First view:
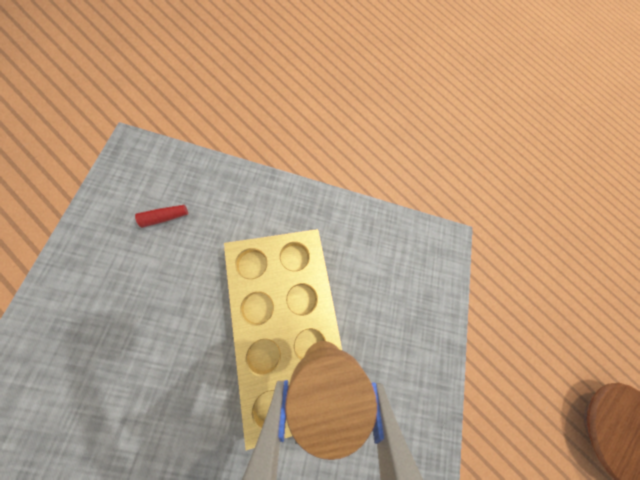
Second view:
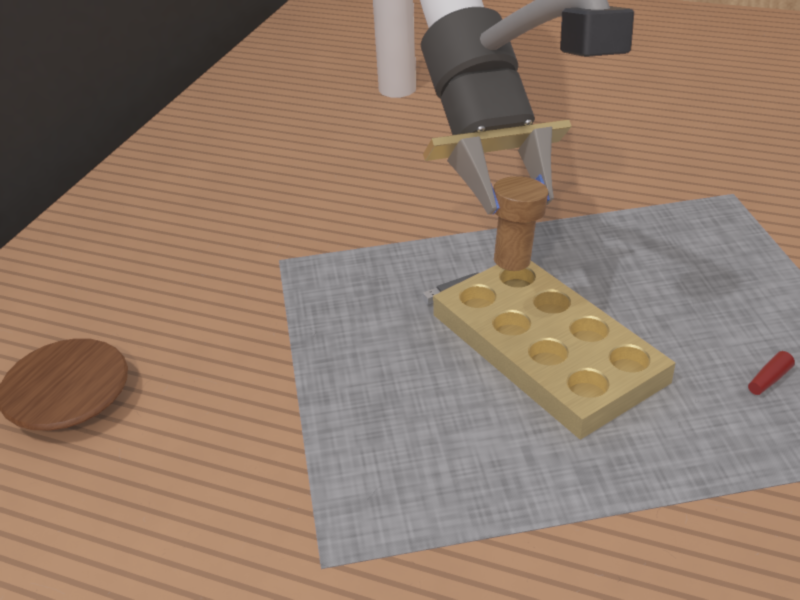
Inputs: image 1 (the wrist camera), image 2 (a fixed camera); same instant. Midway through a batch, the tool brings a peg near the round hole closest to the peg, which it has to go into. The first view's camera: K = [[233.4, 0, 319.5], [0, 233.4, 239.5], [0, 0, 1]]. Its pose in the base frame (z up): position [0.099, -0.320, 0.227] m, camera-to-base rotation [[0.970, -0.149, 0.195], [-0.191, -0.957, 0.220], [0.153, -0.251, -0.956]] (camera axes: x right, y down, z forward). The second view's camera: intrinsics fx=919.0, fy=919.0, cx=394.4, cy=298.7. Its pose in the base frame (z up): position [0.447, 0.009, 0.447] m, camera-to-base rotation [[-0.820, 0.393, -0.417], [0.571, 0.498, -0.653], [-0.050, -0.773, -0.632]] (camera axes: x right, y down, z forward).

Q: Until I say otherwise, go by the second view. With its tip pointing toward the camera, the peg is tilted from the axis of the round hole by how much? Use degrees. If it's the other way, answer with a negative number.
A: +5.6
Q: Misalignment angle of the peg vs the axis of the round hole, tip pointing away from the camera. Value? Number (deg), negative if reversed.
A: -5.6
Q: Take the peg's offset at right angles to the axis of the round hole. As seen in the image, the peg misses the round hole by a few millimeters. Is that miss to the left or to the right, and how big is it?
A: To the left, 1.6 mm
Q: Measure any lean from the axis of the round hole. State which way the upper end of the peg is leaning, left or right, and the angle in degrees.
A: Right, 4.2 degrees
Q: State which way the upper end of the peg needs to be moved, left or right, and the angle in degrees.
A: Left, 4.2 degrees
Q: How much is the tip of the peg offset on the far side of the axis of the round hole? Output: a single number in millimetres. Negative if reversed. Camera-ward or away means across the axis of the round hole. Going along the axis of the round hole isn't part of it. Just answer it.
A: -0.9
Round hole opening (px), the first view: (310, 345)
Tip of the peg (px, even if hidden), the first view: (323, 361)
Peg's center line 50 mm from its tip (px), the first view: (330, 399)
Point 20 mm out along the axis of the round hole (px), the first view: (313, 350)
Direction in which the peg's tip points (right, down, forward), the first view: [-0.04, 0.21, 0.98]
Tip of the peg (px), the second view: (511, 263)
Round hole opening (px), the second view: (511, 322)
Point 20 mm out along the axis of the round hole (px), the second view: (512, 300)
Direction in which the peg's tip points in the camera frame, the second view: [-0.03, 0.83, 0.56]
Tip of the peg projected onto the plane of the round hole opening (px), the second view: (509, 323)
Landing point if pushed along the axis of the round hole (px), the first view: (312, 345)
